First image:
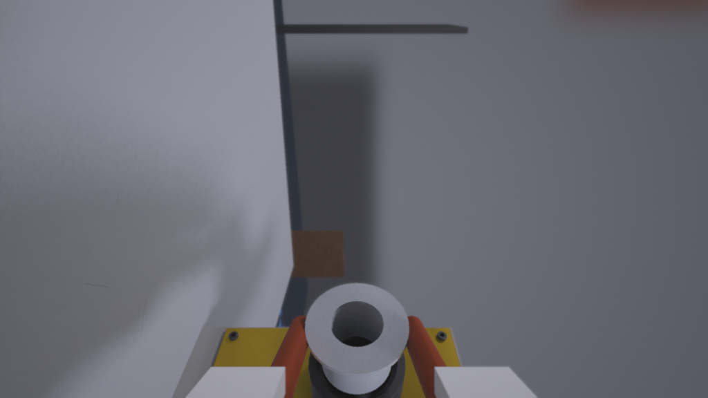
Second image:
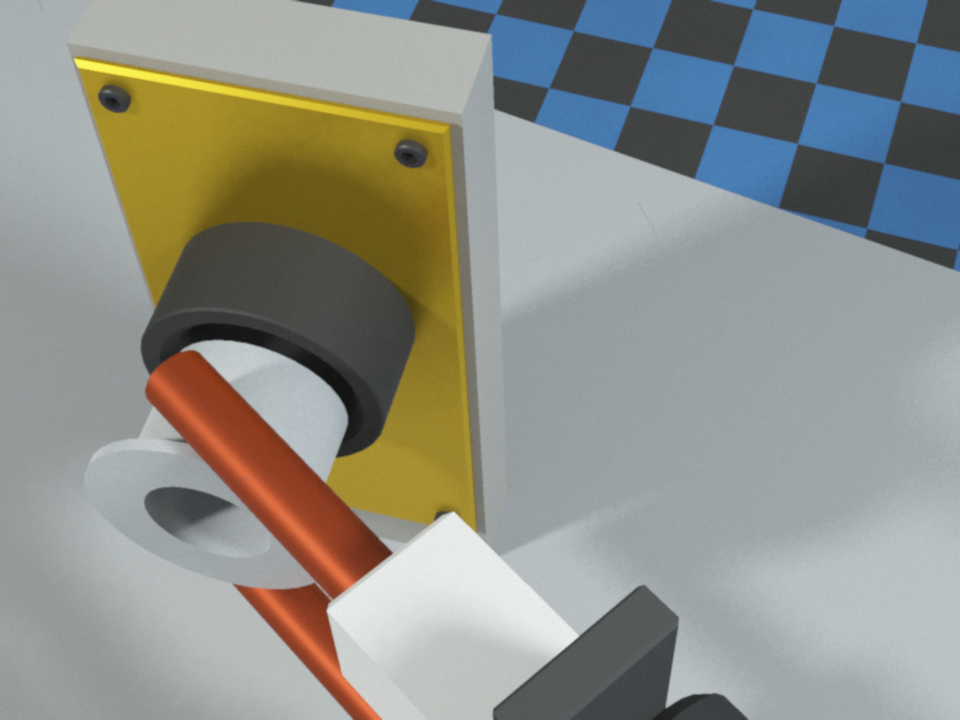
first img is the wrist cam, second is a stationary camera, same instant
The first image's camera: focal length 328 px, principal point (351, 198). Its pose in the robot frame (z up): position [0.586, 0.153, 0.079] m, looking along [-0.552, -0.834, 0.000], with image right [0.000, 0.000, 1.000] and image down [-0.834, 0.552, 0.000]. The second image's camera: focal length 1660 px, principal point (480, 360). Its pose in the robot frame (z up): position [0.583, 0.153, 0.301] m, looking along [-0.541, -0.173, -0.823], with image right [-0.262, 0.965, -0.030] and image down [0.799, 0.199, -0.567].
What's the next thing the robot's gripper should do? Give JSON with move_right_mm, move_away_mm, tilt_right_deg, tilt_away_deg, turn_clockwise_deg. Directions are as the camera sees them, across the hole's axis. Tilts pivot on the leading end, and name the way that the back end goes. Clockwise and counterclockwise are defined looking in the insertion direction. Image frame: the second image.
{"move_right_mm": -0.3, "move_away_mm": -0.1, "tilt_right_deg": 0, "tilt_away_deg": 0, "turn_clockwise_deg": 0}
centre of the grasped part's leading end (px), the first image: (356, 357)
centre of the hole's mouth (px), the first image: (356, 359)
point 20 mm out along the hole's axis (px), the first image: (357, 330)
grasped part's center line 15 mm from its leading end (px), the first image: (356, 336)
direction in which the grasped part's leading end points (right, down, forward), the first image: [0.00, 0.84, 0.55]
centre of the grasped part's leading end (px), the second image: (260, 396)
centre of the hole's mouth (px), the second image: (261, 389)
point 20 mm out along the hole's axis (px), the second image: (217, 494)
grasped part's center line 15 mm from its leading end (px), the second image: (227, 475)
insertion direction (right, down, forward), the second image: [0.26, -0.80, 0.54]
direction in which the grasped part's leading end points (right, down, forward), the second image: [0.27, -0.80, 0.54]
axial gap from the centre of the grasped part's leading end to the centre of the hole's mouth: 1.3 mm
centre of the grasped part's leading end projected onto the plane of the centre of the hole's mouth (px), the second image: (262, 389)
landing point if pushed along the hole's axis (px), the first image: (356, 359)
